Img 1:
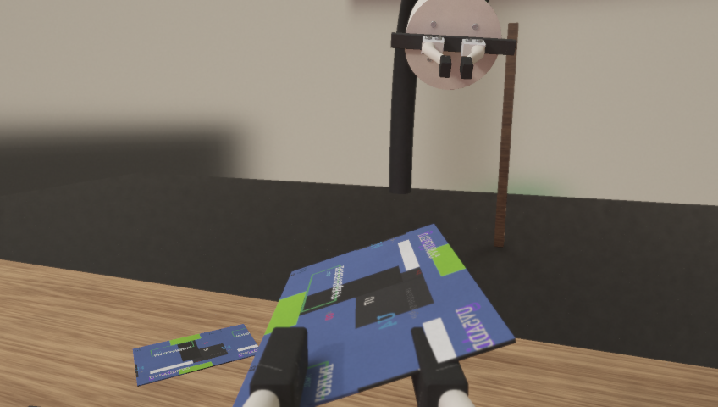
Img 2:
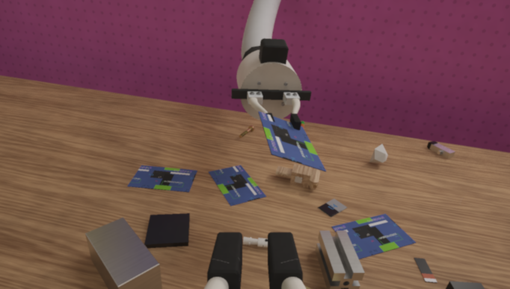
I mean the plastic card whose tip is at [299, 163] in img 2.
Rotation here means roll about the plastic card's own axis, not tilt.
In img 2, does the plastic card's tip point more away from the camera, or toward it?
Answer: toward

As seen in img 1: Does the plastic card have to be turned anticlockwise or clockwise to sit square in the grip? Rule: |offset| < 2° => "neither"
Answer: clockwise

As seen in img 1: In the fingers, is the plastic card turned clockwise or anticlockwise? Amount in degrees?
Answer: 19.3° anticlockwise

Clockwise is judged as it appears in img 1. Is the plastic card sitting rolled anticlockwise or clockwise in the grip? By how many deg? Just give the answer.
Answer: 19.3° anticlockwise
